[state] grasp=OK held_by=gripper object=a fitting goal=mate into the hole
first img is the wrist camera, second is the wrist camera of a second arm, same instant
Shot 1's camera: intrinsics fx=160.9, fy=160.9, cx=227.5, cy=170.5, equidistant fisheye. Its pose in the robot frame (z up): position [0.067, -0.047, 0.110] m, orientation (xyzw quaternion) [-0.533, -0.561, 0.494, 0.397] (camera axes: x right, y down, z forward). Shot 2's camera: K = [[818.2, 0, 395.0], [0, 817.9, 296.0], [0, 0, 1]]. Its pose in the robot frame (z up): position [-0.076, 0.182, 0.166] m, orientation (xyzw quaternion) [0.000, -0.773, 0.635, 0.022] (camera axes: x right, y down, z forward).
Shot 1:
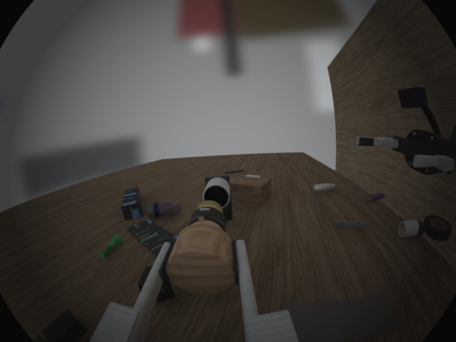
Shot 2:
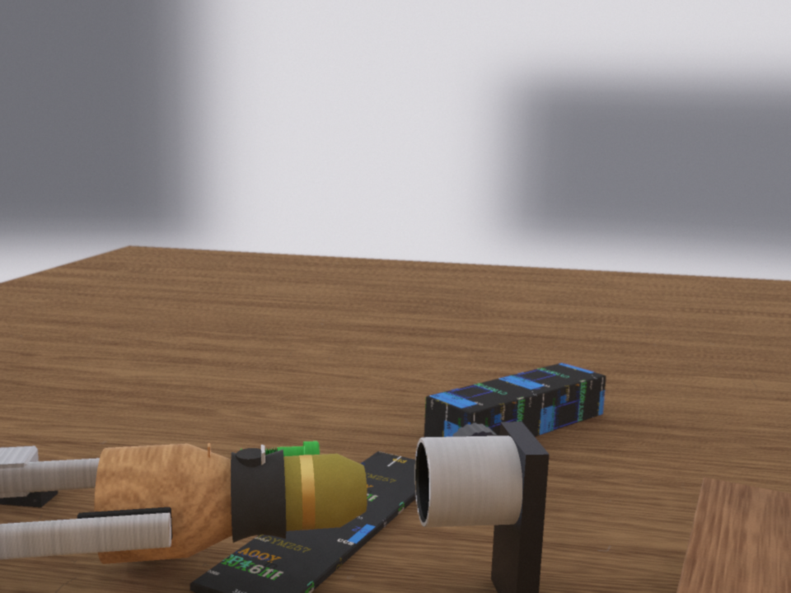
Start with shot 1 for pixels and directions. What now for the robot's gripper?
Tilt the fitting's back end 2.0° left, pivoting on its tip. Move the fitting 0.33 cm right and 0.52 cm towards the camera. Then guide it straight in.
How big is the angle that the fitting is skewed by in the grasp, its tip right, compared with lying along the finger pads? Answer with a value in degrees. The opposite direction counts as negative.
0.0
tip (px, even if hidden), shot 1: (210, 208)
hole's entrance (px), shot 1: (216, 197)
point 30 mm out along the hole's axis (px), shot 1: (213, 208)
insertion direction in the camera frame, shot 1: [0.00, -0.20, 0.98]
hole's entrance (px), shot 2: (422, 482)
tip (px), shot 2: (364, 488)
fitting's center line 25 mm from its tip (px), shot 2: (292, 493)
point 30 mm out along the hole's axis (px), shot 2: (335, 484)
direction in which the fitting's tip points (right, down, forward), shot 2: [0.99, -0.02, 0.17]
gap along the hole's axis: 1.97 cm
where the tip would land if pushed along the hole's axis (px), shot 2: (419, 486)
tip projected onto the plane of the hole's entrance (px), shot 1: (212, 201)
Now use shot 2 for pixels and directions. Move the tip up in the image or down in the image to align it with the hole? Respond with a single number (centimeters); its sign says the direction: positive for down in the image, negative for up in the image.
-0.16
